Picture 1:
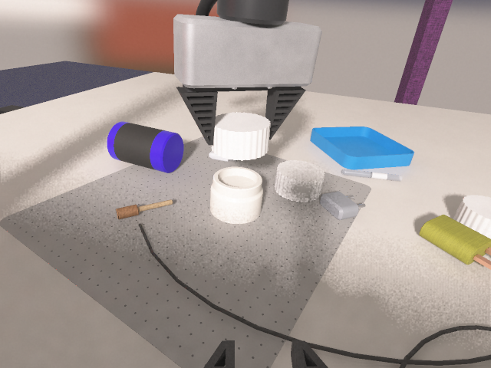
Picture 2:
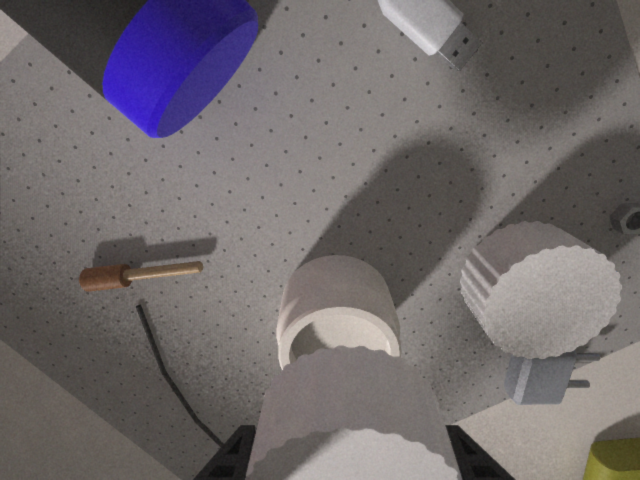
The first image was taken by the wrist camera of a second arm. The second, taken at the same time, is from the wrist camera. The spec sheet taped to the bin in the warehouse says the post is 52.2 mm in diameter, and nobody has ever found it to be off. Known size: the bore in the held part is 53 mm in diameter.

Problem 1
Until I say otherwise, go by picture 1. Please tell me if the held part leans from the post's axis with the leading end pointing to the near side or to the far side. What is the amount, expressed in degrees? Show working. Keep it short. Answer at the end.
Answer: If it were straight, the held part would be seen about 68° from end-on
It's seen about 66° from end-on
Its back end leans 68 - 66 = 2° to the near side, so its leading end points to the far side
Answer: 2° to the far side
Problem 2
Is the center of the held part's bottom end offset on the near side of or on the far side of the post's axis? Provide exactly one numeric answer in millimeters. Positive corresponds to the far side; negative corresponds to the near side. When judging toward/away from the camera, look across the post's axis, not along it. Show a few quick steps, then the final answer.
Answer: Picture 1: leading end at (239, 147), post at (237, 177)
Picture 2: leading end at (349, 414), post at (339, 357)
Let g be the gap along the axis, d the offset away from picture 1's camera, and s the offset to the right in picture 1
s ≈ -0.2 mm
In picture 1 it looks 30.0 mm out along the axis: 0.88 g + 0.47 d = 30.0
In picture 2 it looks 18.4 mm out along the axis: 0.67 g - 0.65 d + 0.36 s = 18.4
Solving: g = 31.8 mm, d = 4.3 mm
Answer: 4.3
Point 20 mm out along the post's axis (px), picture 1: (239, 160)
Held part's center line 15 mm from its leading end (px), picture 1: (240, 134)
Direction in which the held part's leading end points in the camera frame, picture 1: [-0.03, 0.87, 0.50]
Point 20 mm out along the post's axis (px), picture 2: (342, 394)
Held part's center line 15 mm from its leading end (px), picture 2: (350, 457)
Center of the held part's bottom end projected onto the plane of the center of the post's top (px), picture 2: (343, 349)
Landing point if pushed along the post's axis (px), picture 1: (237, 175)
